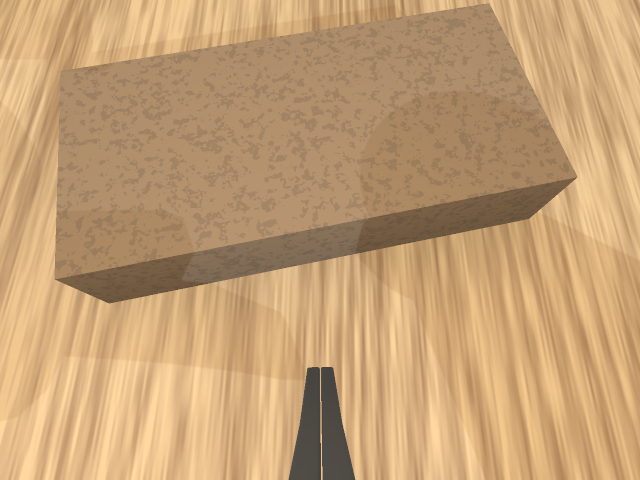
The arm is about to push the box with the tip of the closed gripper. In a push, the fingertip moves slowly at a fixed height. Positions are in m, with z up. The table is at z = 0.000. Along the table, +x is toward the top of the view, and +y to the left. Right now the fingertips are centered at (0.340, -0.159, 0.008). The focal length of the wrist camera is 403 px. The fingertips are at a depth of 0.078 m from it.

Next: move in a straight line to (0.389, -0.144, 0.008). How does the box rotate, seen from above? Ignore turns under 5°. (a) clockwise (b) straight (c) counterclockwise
a

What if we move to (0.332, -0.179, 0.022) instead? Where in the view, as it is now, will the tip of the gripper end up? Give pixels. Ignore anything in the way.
(448, 441)

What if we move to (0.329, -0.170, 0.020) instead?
(391, 456)
